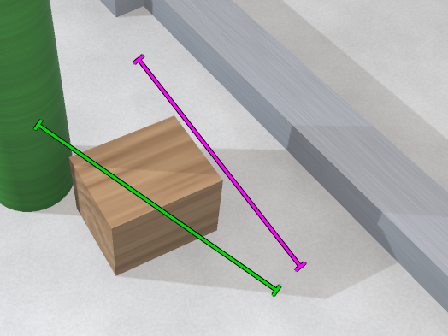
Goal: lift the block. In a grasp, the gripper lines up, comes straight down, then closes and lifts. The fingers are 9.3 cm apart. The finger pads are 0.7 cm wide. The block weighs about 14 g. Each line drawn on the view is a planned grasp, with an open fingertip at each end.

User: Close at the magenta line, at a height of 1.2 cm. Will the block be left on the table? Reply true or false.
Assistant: true
